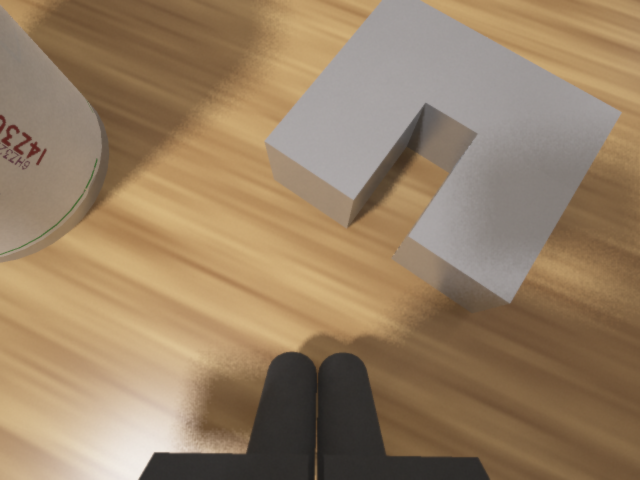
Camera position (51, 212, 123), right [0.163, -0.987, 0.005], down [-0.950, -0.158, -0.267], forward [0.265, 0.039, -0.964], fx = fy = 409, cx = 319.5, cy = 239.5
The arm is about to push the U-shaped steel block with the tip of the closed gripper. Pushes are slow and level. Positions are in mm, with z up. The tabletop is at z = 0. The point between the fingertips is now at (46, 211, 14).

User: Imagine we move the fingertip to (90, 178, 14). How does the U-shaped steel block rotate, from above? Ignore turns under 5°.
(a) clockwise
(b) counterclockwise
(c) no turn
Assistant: b
